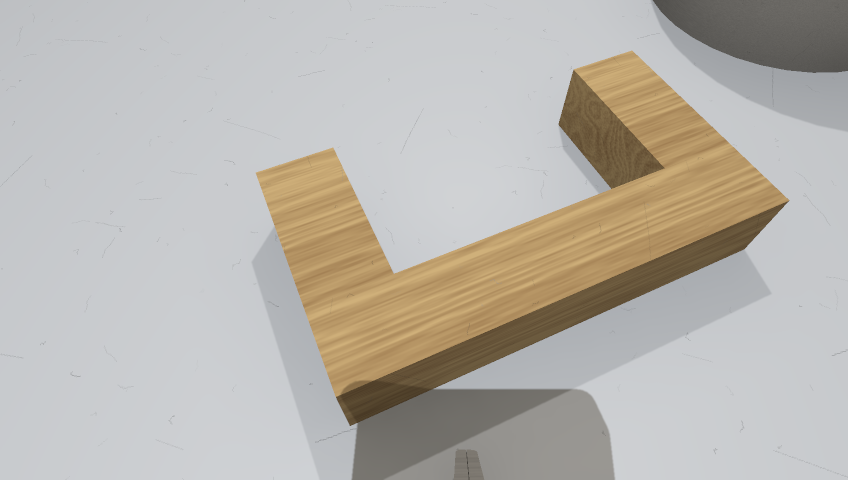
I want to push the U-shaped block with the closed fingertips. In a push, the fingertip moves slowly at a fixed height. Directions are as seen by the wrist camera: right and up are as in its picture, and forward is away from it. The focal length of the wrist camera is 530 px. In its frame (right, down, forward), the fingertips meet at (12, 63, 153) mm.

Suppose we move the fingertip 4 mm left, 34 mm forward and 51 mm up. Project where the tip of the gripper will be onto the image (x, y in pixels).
(446, 274)

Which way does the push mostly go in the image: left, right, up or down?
up

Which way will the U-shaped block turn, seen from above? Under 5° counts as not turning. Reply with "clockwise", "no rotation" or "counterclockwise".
clockwise
